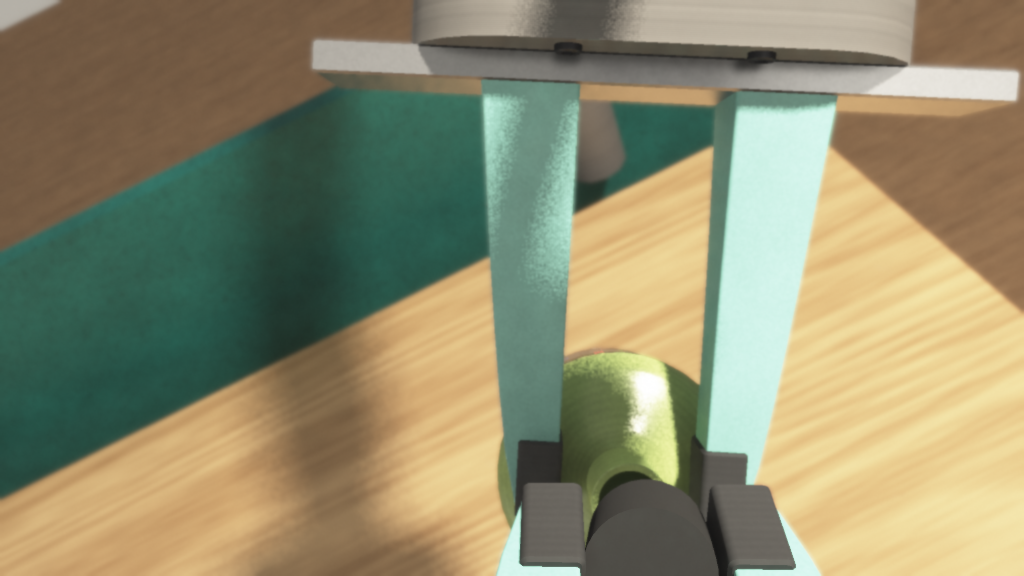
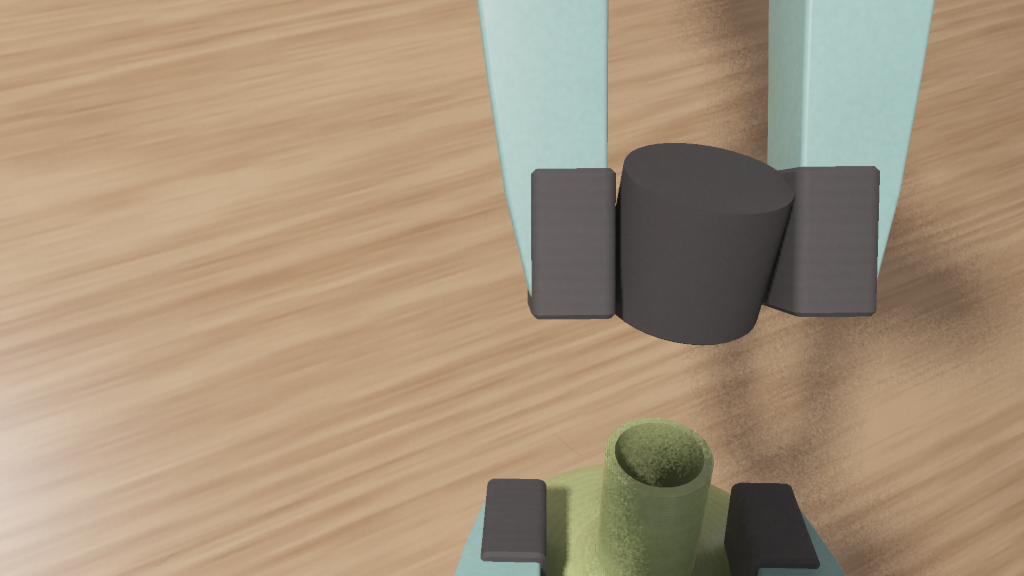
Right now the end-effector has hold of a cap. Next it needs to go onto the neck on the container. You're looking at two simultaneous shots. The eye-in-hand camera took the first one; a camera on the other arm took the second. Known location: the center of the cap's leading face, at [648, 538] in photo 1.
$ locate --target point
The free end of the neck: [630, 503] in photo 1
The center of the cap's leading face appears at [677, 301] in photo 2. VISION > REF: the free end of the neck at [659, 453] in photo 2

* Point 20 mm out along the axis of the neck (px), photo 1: [642, 530]
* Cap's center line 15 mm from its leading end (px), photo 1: [649, 572]
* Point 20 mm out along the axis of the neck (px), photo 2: [676, 333]
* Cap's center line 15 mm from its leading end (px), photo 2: [706, 182]
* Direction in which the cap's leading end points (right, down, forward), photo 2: [-0.10, 0.85, 0.52]
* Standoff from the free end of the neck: 24.7 mm
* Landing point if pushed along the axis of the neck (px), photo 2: [656, 453]
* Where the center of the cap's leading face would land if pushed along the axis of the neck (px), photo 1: [632, 503]

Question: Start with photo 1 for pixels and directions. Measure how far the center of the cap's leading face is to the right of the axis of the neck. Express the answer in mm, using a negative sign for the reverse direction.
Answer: 0.3

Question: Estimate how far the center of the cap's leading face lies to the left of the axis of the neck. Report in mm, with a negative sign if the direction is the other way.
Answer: -0.3

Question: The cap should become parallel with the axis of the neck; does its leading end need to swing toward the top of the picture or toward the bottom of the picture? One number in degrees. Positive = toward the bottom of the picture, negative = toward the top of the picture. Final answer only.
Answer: 3

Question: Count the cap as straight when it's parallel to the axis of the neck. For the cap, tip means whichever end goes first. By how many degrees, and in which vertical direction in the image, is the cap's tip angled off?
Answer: 3° up

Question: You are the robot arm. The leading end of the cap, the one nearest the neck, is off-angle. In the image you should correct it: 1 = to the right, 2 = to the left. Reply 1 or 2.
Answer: 2
